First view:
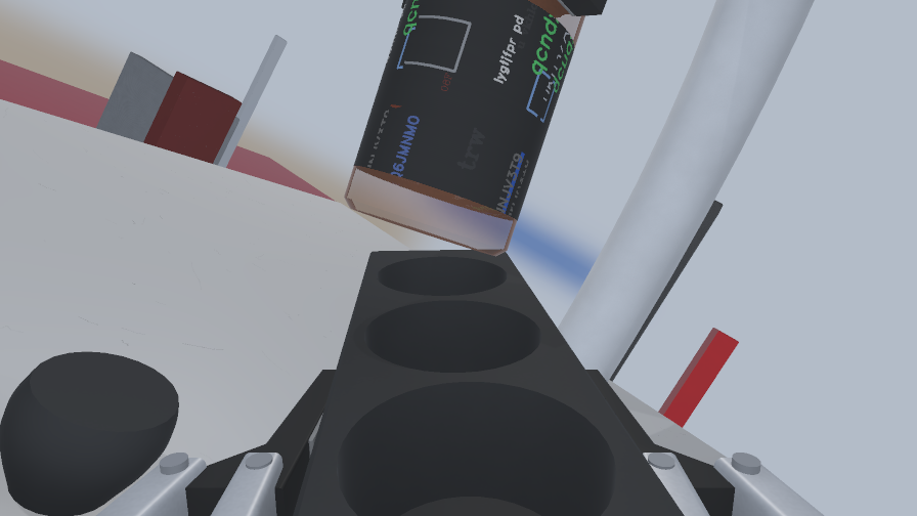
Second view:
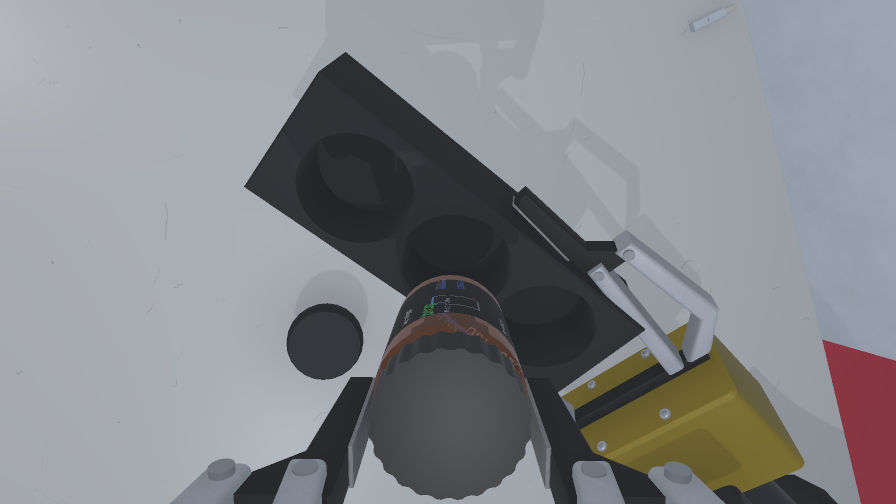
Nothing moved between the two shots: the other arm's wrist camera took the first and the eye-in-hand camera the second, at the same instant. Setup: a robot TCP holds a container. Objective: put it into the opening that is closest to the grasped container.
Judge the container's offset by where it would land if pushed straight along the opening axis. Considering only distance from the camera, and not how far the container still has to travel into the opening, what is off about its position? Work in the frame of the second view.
It is too far from the camera
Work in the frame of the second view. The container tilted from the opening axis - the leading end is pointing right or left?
Left
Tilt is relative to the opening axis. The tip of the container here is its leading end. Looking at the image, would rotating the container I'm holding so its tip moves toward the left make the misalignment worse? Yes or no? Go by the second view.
Yes
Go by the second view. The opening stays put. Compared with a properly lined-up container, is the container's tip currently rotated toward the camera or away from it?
The tip is rotated 22° away from the camera.
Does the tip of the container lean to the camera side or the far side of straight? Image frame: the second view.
It leans to the far side, by 22°.
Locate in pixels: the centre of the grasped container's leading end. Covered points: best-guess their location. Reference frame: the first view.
[423, 232]
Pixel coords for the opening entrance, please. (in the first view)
[453, 330]
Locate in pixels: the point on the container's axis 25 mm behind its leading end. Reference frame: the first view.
[457, 129]
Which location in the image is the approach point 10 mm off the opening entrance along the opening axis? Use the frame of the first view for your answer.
[453, 294]
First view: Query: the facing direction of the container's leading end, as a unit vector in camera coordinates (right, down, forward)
[-0.31, 0.95, 0.04]
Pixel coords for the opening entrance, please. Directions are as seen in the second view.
[455, 264]
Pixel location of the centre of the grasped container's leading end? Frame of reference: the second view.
[450, 325]
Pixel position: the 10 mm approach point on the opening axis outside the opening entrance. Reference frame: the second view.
[453, 278]
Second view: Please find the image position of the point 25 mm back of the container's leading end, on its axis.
[450, 349]
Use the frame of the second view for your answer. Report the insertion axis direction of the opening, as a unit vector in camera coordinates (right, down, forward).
[0.07, -0.52, 0.85]
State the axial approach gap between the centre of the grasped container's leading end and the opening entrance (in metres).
0.028
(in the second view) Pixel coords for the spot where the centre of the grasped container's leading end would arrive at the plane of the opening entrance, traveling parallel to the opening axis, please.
[454, 283]
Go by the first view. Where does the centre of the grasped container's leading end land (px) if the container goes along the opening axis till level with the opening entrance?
[425, 341]
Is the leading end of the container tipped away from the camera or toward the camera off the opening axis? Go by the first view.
Toward
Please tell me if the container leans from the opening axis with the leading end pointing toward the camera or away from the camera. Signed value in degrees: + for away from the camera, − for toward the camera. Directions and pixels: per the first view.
-12
